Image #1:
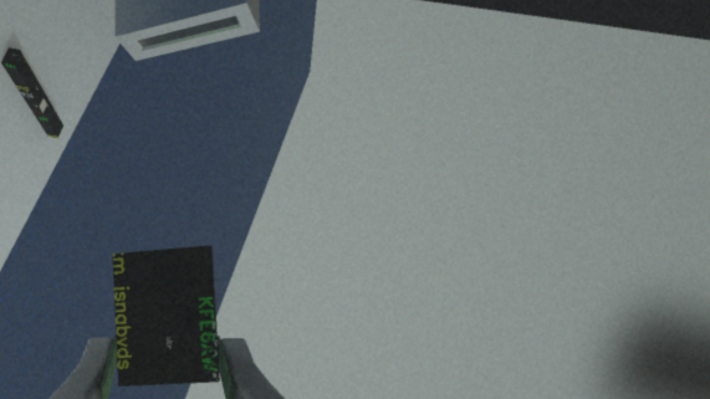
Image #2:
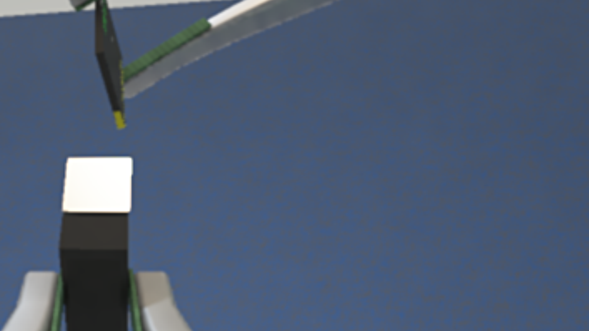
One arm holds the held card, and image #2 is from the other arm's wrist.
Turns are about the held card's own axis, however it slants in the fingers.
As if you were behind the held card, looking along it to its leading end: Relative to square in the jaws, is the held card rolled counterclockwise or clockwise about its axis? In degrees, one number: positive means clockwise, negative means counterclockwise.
-11

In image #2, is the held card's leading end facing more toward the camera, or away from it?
toward
